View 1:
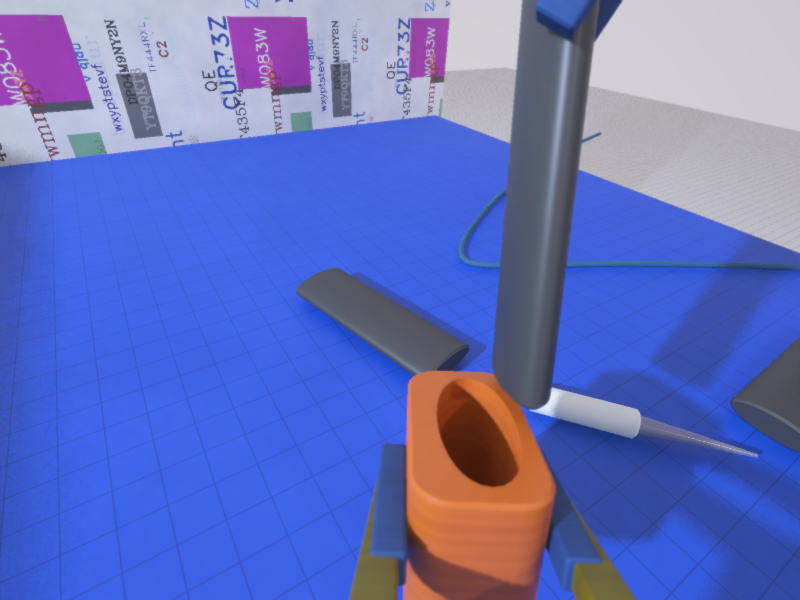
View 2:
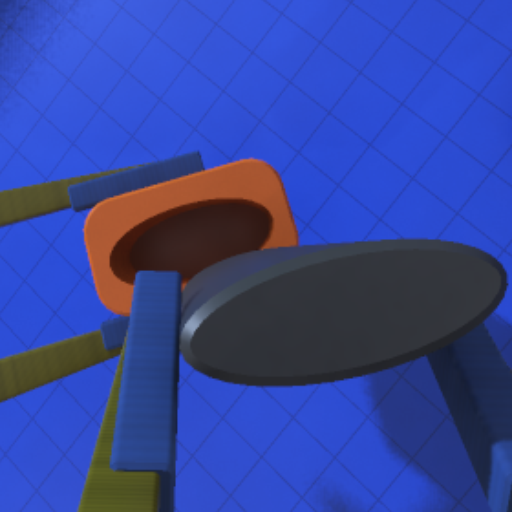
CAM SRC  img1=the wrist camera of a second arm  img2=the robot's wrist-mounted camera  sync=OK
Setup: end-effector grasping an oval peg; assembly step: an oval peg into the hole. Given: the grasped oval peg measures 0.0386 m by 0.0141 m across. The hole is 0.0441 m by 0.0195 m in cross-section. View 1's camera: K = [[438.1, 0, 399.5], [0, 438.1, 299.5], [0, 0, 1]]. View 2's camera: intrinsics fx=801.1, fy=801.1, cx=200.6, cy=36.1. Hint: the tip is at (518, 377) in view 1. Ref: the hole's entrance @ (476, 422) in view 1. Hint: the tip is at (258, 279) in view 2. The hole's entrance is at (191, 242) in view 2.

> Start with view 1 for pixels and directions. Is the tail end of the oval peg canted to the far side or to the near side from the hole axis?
far side
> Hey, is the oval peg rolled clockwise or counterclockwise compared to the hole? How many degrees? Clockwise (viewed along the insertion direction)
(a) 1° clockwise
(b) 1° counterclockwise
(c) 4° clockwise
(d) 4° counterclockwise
c
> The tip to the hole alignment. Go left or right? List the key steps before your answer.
Tip at (518, 377), hole at (476, 422)
Gap along the axis ≈ 5.3 mm
Pushed straight in, it lands at (516, 394)
Its miss has a component of 36.7 px right
Scale that way ≈ 3.92 px/mm
Offset = 36.7 / 3.92 = 9.4 mm
Answer: left
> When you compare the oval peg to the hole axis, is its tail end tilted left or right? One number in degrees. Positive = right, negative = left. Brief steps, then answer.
Tip at (518, 377)
50 mm back along its center line: (537, 189)
If it were straight, that would be at (542, 190)
The difference has a component of 4.7 px left
At about 4.32 px/mm, that's 4.7 / 4.32 = 1.1 mm
Its tail end leans asin(1.1 / 50) = 1° that way, so its tip points right
Answer: -1
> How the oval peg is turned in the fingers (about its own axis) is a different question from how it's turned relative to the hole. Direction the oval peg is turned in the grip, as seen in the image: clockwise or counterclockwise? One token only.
counterclockwise
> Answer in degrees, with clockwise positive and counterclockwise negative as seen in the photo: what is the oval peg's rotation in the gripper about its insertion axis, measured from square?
-14°
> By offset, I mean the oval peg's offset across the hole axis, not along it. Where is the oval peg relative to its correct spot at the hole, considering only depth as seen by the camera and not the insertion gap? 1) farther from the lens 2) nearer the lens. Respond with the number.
1
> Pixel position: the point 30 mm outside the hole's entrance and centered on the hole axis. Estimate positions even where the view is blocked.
(487, 309)
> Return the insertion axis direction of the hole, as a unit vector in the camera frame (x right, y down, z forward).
[-0.03, 0.94, 0.33]
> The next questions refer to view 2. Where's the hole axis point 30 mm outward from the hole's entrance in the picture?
(182, 243)
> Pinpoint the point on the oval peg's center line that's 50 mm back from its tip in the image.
(281, 288)
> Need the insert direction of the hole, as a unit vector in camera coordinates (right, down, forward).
[0.05, 0.24, 0.97]
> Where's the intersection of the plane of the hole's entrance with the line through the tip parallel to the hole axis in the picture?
(257, 278)
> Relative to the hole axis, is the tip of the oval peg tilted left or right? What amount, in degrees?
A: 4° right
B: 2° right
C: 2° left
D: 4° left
D
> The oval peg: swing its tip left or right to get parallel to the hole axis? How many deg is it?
right, 4°
